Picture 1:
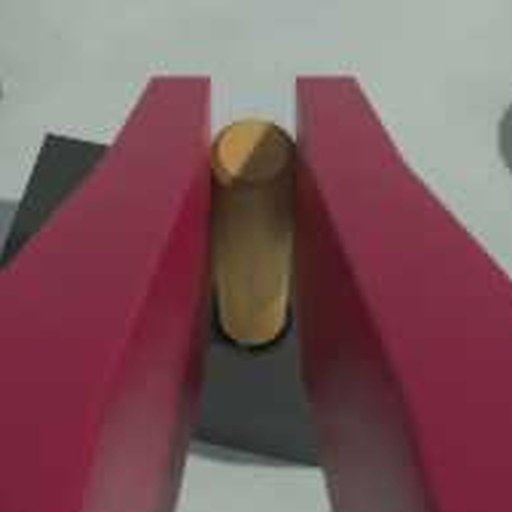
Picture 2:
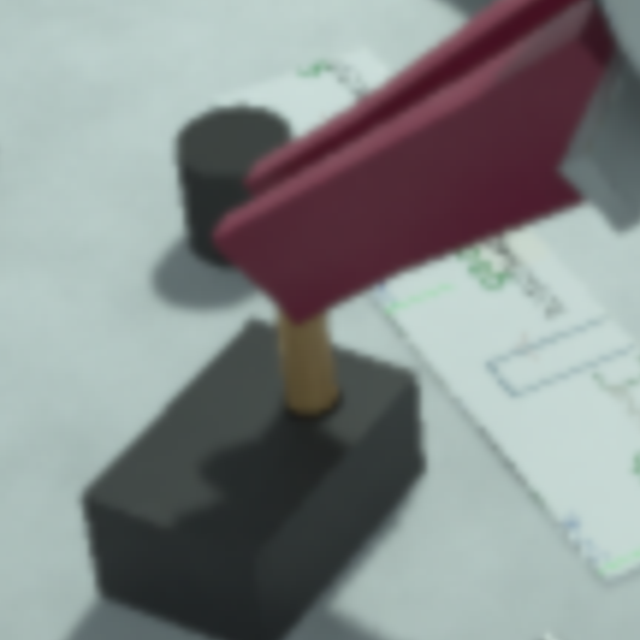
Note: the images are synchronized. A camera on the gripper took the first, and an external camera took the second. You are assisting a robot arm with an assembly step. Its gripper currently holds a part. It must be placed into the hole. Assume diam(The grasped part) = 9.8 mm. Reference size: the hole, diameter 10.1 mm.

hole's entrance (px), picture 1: (252, 317)
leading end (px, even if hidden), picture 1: (252, 316)
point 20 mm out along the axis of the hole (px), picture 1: (252, 261)
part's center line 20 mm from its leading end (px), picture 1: (252, 259)
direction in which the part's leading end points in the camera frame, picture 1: [0.00, 0.49, 0.87]
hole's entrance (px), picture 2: (312, 400)
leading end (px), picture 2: (311, 399)
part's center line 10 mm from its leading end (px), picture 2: (307, 360)
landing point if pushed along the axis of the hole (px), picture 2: (312, 400)
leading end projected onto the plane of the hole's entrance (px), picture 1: (252, 317)

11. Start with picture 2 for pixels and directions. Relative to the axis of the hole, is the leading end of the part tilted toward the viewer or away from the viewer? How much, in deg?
0 deg

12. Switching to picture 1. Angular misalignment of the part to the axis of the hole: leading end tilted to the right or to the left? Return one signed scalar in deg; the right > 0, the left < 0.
0
